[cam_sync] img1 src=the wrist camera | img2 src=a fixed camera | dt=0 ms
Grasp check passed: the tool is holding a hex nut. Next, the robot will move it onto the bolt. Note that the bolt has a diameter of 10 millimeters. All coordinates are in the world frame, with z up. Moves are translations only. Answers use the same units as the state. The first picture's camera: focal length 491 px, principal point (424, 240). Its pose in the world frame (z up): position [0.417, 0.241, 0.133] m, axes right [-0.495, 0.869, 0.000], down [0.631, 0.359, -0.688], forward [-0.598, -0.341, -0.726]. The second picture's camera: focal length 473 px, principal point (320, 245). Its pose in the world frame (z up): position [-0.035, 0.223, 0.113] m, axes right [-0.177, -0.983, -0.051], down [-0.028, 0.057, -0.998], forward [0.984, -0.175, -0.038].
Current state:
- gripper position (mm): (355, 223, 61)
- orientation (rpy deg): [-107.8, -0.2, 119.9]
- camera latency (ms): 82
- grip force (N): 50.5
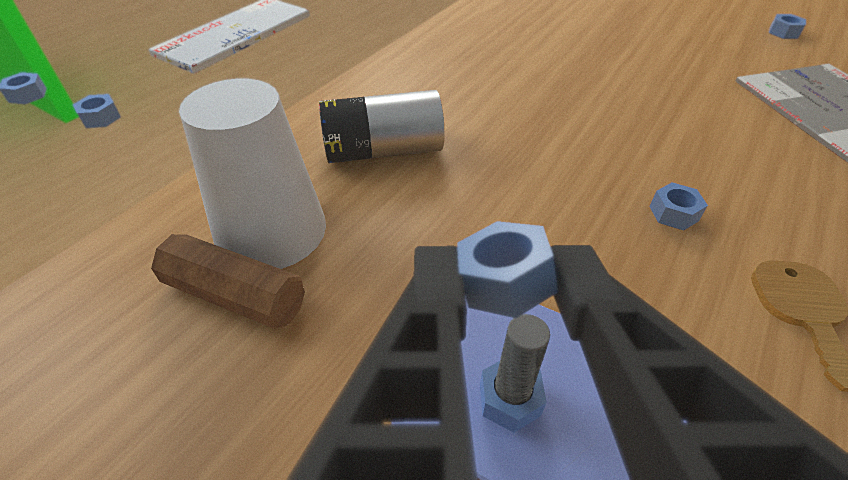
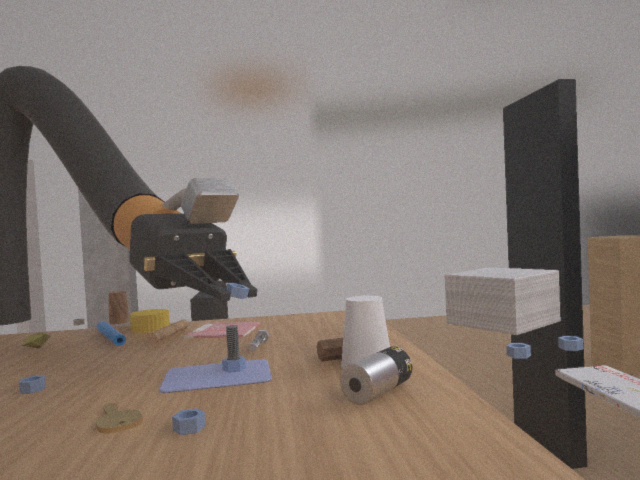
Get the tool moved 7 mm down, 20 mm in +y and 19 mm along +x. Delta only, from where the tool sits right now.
(19, 20, -7)
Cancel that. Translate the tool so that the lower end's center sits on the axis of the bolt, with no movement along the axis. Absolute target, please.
(347, 227, 61)
